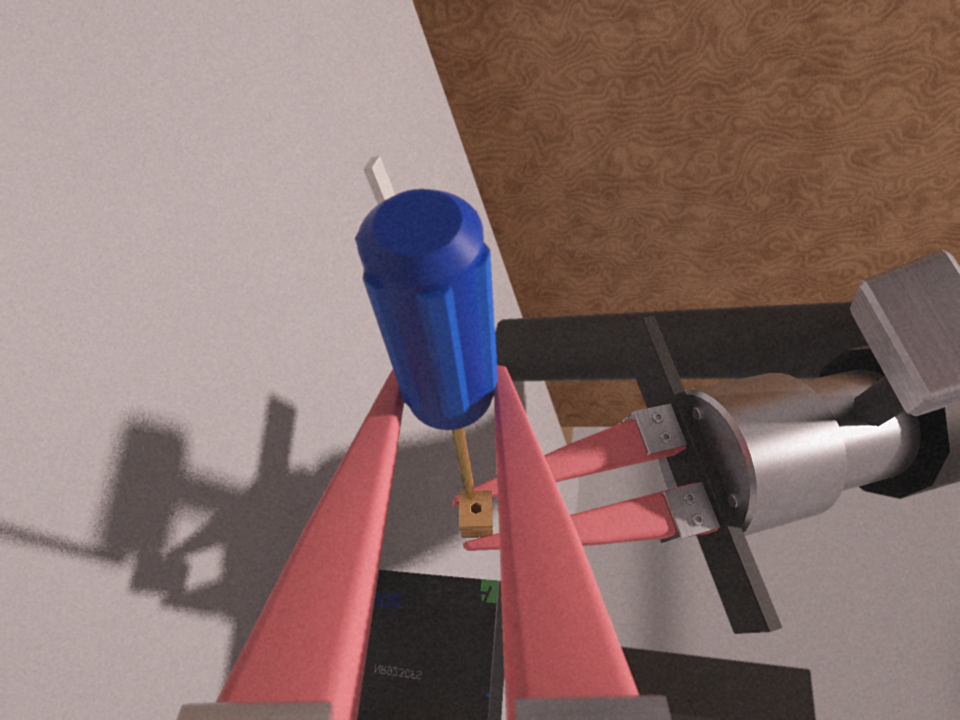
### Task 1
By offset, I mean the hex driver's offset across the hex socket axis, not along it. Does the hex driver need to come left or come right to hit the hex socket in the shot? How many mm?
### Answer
Right, 1.5 mm

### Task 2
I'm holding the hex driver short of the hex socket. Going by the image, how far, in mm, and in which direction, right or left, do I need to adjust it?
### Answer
1.5 mm, right

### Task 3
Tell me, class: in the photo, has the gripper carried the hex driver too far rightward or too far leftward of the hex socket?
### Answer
It has carried it too far leftward.

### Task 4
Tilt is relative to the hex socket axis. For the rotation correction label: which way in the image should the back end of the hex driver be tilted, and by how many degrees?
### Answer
Right, 2°

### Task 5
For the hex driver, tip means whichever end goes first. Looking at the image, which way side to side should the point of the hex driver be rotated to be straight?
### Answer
Left

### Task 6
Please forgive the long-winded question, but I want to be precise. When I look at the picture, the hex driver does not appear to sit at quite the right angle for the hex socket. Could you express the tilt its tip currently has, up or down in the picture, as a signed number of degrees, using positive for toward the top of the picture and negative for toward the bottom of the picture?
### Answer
-6°

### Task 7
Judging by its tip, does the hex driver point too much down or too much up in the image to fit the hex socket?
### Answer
down

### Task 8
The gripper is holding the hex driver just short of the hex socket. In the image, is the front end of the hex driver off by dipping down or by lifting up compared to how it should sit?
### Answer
down

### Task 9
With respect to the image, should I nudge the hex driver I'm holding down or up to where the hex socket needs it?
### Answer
down

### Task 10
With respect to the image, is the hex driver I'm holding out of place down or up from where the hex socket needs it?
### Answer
up
